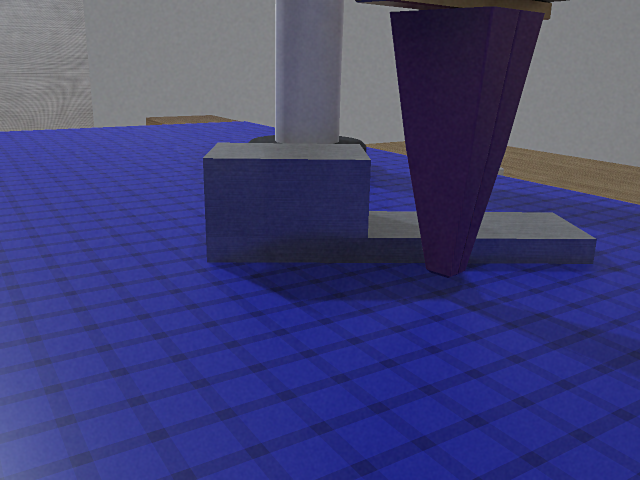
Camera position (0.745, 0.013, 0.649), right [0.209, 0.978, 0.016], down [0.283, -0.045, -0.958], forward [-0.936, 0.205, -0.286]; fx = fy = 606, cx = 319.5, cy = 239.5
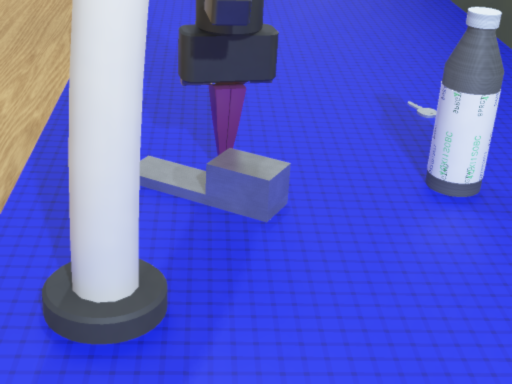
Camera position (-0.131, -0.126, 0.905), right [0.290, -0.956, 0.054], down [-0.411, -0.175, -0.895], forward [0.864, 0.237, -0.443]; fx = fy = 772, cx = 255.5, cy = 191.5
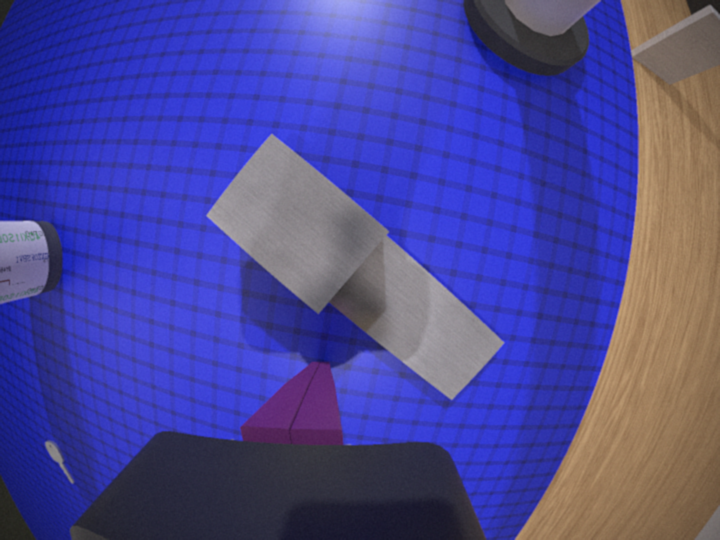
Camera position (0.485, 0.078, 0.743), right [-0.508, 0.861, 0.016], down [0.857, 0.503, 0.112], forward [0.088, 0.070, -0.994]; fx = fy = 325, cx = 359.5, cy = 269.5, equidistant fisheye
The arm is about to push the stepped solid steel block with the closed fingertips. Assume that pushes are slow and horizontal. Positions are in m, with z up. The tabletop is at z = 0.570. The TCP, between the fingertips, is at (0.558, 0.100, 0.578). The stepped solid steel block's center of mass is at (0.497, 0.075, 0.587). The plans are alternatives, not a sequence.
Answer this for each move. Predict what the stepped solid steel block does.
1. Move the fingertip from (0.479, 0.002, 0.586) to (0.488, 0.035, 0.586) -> It slides along with almost no turn.
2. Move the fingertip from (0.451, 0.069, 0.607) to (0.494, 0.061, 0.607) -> It slides, and turns counterclockwise by about 15° (seen from above).
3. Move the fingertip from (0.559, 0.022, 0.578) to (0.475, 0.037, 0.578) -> It slides, and turns clockwise by about 30° (seen from above).
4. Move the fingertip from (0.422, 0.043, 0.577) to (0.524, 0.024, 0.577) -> It slides, and turns counterclockwise by about 45° (seen from above).
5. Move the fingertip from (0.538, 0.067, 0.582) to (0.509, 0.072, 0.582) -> It slides along with almost no turn.
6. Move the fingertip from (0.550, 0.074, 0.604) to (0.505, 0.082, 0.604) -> It slides, and turns counterclockwise by about 15° (seen from above).
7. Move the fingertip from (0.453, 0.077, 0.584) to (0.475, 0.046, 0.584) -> It slides, and turns counterclockwise by about 15° (seen from above).
